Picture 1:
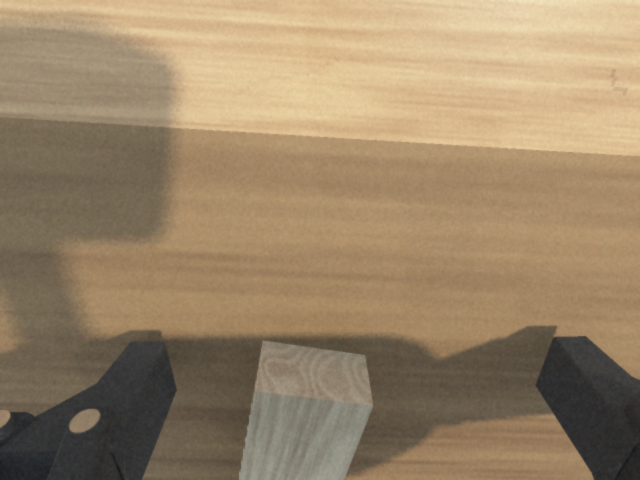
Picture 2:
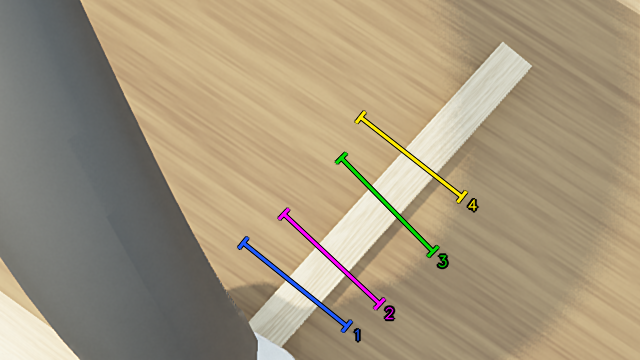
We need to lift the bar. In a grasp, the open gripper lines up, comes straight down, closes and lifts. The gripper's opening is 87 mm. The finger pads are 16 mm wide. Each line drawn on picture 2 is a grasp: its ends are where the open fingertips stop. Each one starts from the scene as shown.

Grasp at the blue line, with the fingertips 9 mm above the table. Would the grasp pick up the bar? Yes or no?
Yes

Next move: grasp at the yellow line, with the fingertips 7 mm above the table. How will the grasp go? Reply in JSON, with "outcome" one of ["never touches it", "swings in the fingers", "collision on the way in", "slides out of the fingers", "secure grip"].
{"outcome": "secure grip"}
